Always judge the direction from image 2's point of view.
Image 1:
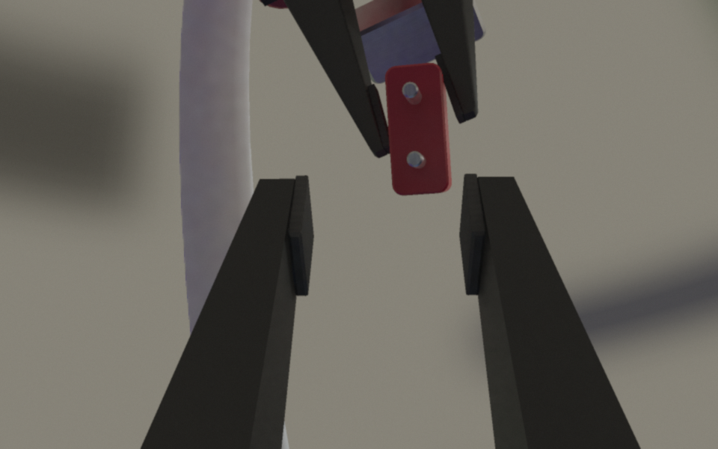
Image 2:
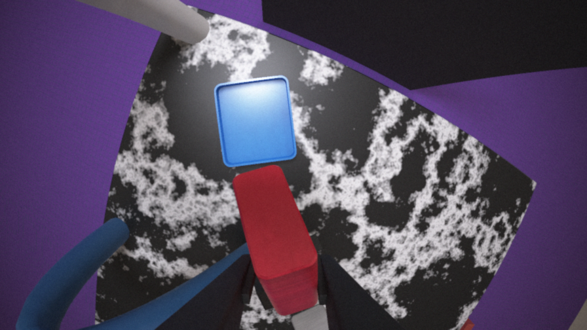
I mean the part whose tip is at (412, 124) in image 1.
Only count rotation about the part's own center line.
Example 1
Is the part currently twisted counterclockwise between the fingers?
Yes
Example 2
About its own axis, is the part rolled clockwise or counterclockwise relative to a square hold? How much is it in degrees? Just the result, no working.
Counterclockwise, 18°
